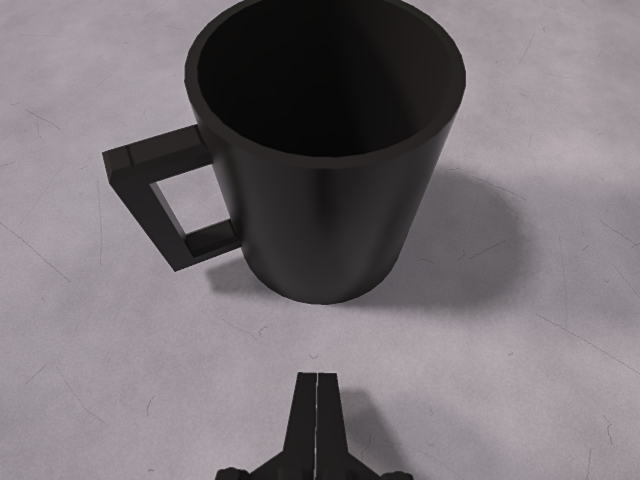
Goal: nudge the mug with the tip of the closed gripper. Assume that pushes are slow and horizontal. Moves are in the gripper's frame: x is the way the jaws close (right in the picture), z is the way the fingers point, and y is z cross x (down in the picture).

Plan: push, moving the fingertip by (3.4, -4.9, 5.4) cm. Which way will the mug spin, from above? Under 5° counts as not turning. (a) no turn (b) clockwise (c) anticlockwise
c

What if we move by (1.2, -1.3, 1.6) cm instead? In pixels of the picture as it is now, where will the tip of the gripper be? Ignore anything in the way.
(350, 338)

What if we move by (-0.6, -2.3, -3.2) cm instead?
(291, 405)

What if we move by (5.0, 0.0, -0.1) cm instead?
(460, 401)

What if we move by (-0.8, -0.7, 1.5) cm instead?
(298, 352)
